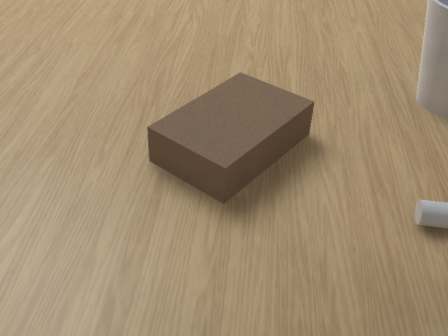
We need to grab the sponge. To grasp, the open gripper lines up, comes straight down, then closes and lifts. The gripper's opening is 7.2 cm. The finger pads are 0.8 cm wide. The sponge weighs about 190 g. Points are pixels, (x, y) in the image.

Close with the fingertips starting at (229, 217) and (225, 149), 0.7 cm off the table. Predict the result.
A finger hits the sponge on the way in.
